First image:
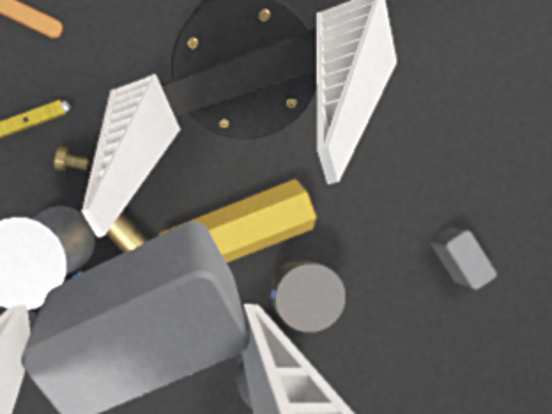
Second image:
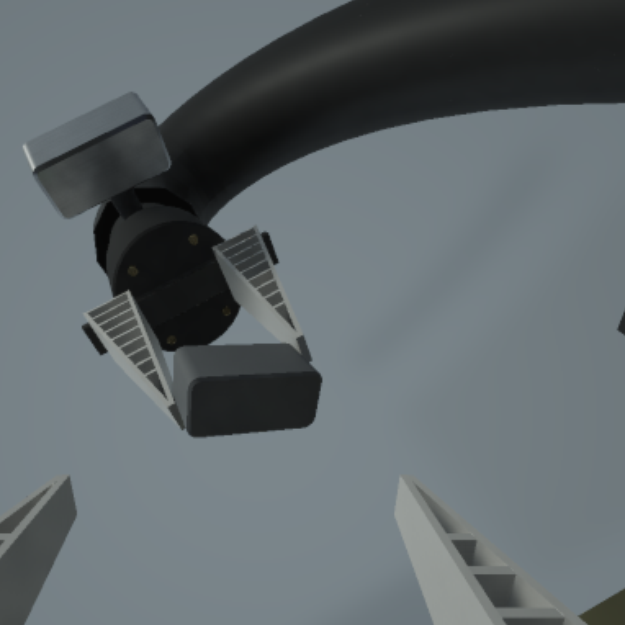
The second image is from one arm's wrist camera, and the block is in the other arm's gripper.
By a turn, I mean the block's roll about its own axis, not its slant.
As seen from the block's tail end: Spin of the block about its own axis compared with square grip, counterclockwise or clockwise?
counterclockwise
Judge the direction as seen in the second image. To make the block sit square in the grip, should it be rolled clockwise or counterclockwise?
counterclockwise
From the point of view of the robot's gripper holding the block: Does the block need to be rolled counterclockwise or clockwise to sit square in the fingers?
clockwise
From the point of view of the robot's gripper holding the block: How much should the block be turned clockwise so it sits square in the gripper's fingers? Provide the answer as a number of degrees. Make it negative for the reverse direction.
28
